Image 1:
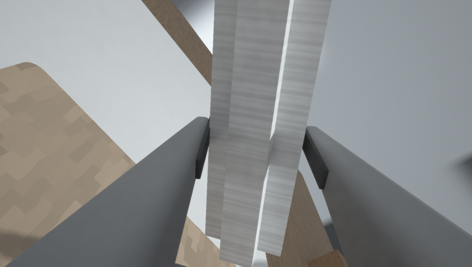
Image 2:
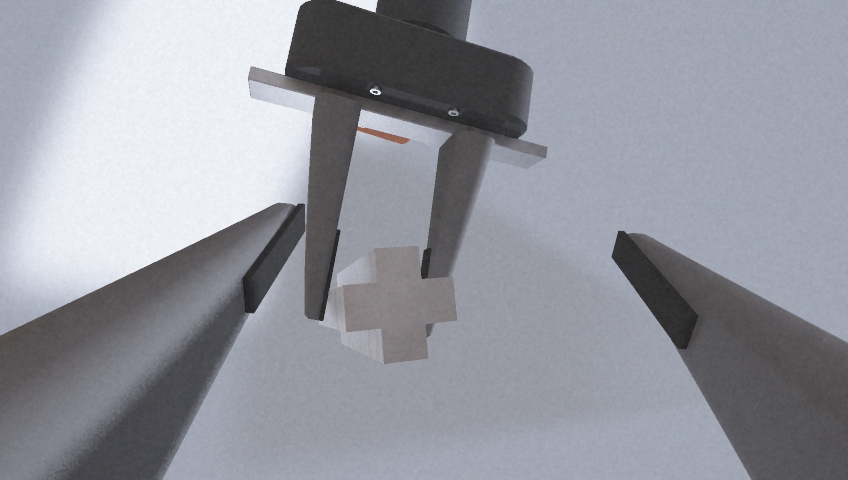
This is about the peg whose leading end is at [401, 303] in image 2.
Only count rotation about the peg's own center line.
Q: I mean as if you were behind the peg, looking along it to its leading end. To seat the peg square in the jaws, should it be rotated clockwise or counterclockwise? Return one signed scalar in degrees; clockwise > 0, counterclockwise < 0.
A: -15
